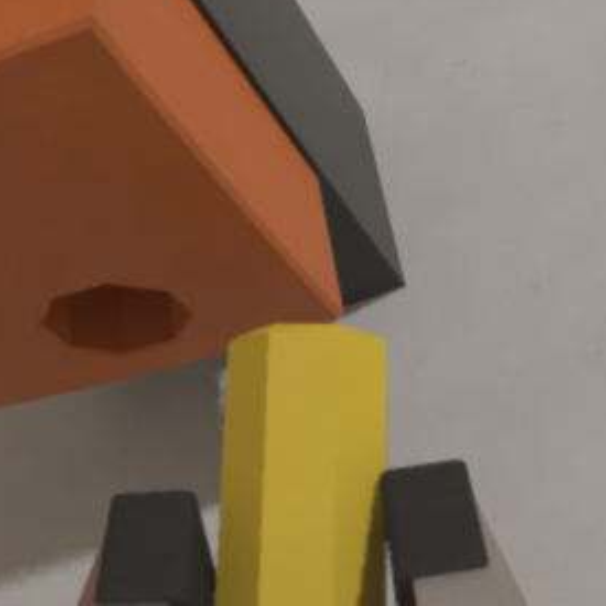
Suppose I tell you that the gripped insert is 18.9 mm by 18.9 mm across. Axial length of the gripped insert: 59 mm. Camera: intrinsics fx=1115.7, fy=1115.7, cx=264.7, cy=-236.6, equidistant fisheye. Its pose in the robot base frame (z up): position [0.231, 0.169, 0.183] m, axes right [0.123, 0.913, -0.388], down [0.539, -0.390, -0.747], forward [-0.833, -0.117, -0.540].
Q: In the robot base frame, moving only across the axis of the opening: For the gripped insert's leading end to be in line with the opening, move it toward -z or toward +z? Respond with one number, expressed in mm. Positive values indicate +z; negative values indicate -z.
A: -0.1
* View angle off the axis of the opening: 61°
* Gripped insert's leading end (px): (309, 342)
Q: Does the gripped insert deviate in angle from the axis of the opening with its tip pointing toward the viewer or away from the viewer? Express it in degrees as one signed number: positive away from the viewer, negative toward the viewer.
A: -11
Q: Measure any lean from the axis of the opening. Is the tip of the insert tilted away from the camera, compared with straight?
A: No
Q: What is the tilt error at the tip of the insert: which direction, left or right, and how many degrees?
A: Right, 9°
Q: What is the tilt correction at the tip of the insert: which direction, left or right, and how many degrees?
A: Left, 9°
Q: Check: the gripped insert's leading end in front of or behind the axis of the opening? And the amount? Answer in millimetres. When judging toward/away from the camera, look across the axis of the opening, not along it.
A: In front, 10.2 mm
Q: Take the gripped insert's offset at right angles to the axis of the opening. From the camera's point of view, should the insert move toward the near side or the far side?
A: Toward the far side.
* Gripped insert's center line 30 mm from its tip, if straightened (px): (348, 564)
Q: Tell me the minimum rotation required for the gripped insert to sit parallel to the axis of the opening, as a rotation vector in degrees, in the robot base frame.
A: [0, -7, 13]
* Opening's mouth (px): (116, 323)
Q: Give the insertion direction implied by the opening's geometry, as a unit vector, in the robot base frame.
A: [-1.00, 0.00, 0.00]
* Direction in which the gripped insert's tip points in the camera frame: [0.04, -0.70, 0.72]
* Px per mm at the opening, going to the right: 7.3
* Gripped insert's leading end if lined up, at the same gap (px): (120, 394)
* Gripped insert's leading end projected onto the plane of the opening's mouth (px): (296, 269)
